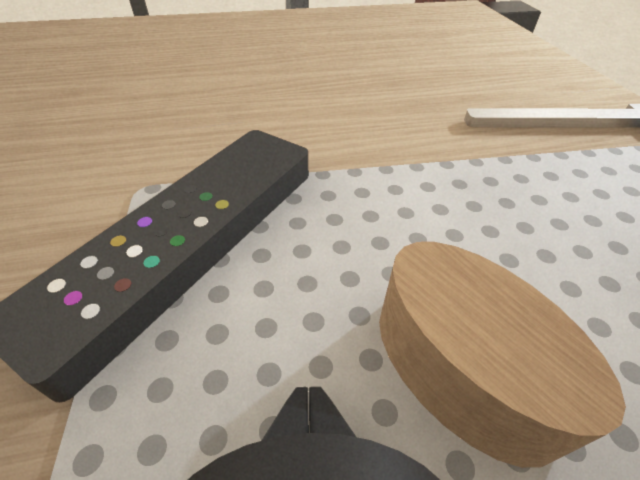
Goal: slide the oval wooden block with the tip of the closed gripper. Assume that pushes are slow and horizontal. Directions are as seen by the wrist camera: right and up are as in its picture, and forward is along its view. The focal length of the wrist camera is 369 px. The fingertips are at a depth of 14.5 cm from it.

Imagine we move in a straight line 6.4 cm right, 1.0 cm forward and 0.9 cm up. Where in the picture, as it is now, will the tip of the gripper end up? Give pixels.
(460, 361)

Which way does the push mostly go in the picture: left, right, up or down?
right

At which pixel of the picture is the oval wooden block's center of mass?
(475, 346)

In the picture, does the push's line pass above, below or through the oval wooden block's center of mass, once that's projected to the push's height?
Through it

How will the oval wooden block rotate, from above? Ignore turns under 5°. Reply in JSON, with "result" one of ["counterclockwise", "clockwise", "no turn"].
{"result": "no turn"}
